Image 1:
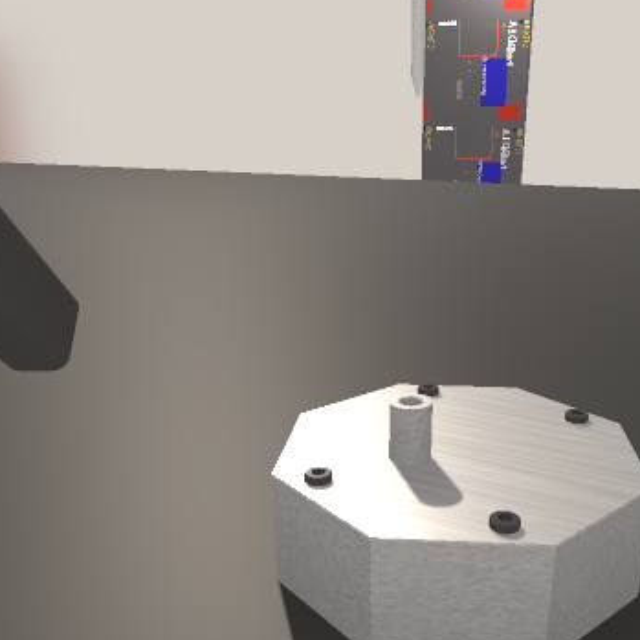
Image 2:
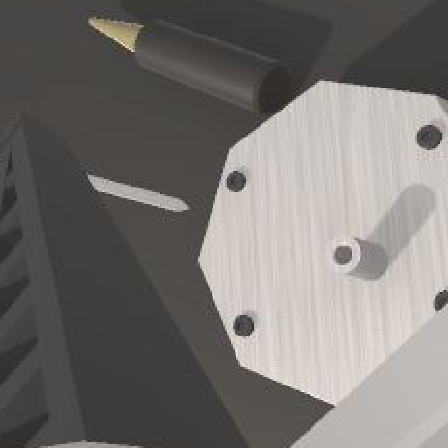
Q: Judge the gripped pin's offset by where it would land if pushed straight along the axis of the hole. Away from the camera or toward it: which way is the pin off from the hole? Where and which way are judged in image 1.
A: toward

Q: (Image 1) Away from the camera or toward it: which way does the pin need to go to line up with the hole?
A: away
